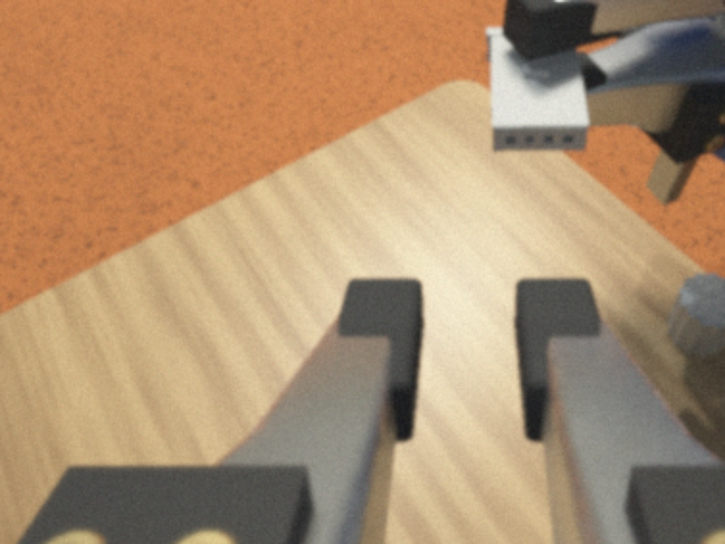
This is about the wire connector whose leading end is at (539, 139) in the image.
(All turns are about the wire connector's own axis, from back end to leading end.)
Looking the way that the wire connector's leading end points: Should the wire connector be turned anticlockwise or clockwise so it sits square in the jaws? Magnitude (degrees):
6° anticlockwise
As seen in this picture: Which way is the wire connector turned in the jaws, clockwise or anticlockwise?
anticlockwise
